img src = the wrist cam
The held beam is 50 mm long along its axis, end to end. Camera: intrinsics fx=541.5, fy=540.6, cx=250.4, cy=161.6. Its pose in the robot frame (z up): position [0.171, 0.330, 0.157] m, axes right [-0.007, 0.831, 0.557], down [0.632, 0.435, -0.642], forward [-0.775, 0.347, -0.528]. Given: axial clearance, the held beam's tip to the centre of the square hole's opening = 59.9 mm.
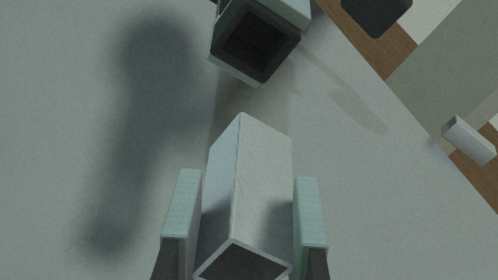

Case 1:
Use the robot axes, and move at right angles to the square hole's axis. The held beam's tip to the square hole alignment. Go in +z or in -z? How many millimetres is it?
+z, 2 mm

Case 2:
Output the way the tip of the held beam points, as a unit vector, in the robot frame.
[-1.00, 0.00, 0.06]

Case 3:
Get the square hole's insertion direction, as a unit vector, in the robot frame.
[-1.00, 0.00, 0.06]

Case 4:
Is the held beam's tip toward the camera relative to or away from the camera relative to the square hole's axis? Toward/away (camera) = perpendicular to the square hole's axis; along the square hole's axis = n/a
away

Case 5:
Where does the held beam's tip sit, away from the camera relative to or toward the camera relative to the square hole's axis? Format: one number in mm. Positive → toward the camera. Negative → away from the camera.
-2

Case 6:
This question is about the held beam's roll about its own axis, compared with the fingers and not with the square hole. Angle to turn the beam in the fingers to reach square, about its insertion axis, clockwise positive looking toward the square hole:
-30.7°

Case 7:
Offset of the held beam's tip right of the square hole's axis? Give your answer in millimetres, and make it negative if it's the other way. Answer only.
+1

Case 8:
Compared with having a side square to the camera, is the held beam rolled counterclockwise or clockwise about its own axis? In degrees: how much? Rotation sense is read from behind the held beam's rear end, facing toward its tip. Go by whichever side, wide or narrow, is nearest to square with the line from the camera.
clockwise, 31.1 degrees

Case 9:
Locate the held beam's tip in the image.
x=250, y=145

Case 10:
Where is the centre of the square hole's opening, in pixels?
x=254, y=45

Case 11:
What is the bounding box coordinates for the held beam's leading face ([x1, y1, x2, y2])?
[207, 110, 293, 176]

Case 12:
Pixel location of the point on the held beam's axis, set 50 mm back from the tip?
x=242, y=271

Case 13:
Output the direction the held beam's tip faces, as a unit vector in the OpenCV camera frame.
[0.04, -0.67, 0.74]

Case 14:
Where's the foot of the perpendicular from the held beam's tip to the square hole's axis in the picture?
x=248, y=139

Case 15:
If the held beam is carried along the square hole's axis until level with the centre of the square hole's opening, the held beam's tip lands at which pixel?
x=255, y=50
